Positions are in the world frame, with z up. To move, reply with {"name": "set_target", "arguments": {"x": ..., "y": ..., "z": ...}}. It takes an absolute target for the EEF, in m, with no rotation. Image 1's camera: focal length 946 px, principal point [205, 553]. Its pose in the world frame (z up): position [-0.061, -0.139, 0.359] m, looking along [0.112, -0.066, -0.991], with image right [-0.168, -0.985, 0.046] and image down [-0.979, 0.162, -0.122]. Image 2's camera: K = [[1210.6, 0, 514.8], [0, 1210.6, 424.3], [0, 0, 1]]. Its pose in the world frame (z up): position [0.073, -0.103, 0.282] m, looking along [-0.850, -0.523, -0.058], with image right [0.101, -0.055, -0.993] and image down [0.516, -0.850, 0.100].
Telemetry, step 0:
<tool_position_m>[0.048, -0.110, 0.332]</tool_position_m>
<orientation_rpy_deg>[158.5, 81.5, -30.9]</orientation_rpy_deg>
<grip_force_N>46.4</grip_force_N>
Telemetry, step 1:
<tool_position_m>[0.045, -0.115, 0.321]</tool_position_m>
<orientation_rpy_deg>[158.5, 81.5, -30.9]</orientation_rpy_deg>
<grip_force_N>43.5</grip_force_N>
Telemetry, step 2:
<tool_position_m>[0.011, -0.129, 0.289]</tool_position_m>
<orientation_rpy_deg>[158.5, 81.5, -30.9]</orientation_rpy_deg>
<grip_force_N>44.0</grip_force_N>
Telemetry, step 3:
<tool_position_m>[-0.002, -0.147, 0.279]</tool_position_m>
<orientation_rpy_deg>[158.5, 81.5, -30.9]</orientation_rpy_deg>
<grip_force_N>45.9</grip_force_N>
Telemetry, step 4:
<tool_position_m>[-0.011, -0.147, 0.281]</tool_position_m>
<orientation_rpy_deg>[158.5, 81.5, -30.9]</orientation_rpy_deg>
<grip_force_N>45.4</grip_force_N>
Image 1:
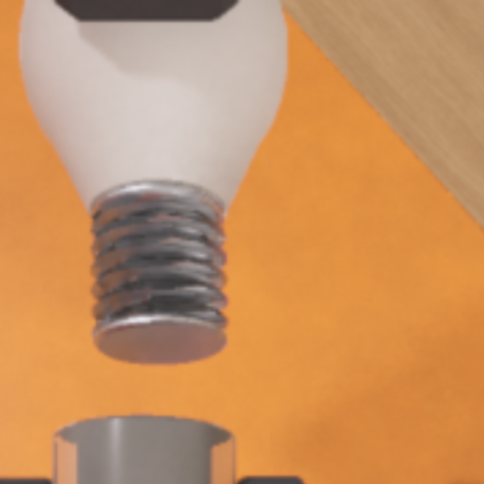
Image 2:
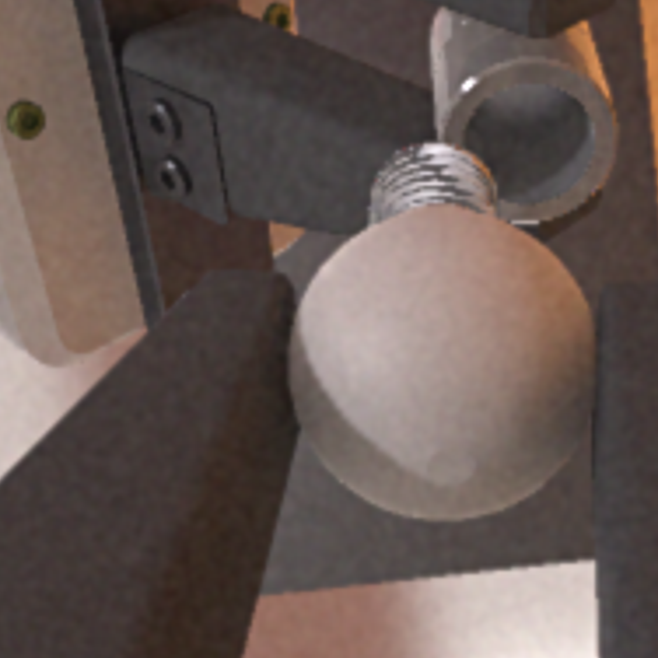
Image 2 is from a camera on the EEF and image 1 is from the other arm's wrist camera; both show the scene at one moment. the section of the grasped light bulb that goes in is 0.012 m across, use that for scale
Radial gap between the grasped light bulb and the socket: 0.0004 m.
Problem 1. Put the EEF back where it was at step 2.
{"name": "set_target", "arguments": {"x": 0.011, "y": -0.129, "z": 0.289}}
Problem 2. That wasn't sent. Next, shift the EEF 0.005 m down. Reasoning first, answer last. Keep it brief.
Now at [-0.011, -0.147, 0.281]
Move by [0.000, 0.000, -0.005]
x: -0.011 + 0.000 = -0.011
y: -0.147 + 0.000 = -0.147
z: 0.281 - 0.005 = 0.276
Answer: {"name": "set_target", "arguments": {"x": -0.011, "y": -0.147, "z": 0.276}}
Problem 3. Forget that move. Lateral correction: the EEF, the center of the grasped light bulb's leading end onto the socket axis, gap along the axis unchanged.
{"name": "set_target", "arguments": {"x": -0.011, "y": -0.146, "z": 0.272}}
